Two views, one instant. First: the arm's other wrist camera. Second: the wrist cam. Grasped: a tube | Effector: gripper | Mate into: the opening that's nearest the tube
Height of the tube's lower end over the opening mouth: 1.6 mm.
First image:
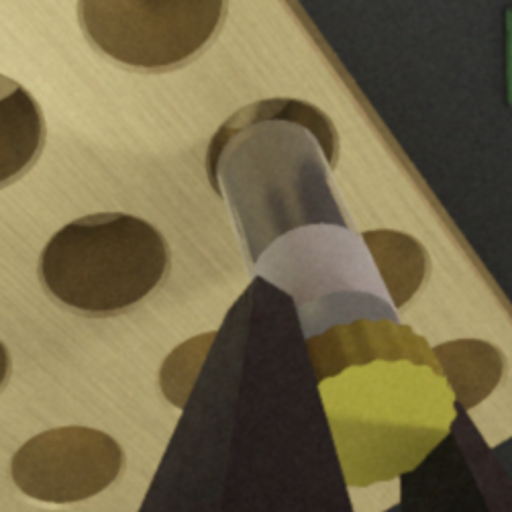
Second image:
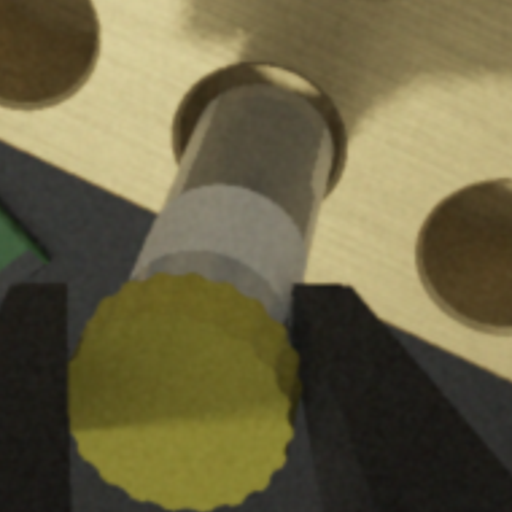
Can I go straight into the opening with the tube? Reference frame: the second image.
Yes. It's lined up and straight, so push it straight in.
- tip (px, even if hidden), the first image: (268, 162)
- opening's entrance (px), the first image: (273, 156)
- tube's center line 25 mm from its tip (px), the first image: (301, 248)
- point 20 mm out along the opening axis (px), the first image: (299, 223)
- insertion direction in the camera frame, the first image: [-0.20, -0.54, 0.82]
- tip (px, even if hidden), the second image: (263, 144)
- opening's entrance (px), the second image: (258, 143)
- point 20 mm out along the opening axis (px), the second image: (235, 210)
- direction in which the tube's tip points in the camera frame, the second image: [0.26, -0.37, 0.89]
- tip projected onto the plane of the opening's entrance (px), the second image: (265, 139)
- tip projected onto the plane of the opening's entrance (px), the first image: (266, 157)
